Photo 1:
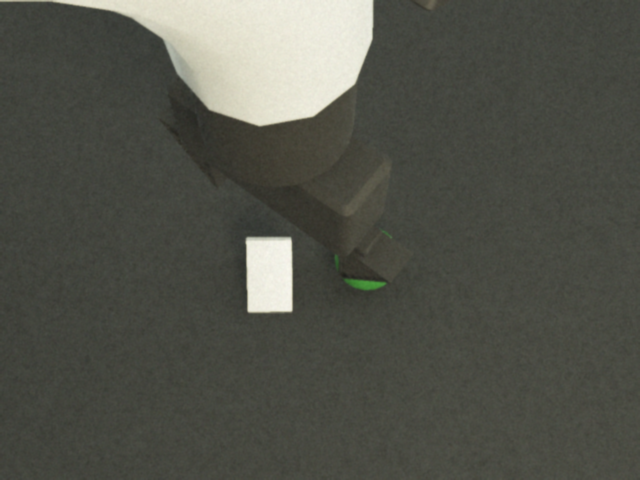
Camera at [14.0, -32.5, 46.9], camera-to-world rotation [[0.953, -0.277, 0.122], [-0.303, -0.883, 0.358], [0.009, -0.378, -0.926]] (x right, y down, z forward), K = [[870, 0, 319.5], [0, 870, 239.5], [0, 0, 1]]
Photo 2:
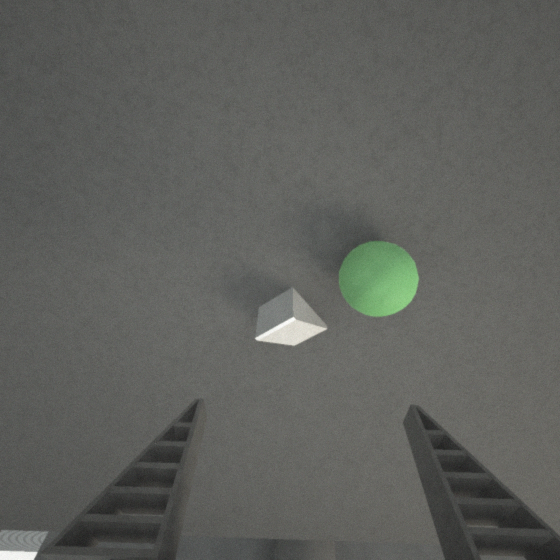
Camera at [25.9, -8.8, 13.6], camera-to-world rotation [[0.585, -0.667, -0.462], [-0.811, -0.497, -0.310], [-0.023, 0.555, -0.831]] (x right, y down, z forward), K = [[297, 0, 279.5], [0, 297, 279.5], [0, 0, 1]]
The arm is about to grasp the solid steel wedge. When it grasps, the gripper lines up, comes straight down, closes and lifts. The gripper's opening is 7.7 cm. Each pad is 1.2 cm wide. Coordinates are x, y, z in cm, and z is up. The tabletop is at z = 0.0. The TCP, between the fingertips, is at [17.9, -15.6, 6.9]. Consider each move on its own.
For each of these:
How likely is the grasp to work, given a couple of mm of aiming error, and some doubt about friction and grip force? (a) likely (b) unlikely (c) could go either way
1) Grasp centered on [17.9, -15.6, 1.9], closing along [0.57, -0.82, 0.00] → b
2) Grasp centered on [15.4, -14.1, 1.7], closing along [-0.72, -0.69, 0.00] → b
